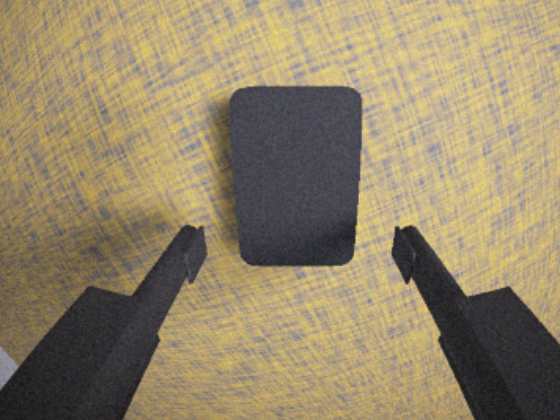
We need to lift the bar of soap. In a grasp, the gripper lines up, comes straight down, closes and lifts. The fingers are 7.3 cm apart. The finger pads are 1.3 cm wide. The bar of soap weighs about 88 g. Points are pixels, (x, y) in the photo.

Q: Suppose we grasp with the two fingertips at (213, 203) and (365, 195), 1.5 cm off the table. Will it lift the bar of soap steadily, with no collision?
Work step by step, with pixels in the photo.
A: Way in: clear.
The fingers overlap it by 1.0 cm from their tips.
Width at the pads: 5.4 cm
Once gripped, the pads press on it head-on.
Weight: about 88 g
Center of mass: (296, 177), 1.0 cm horizontally from the middle of where it's gripped
The pads can hold that.
Answer: Yes
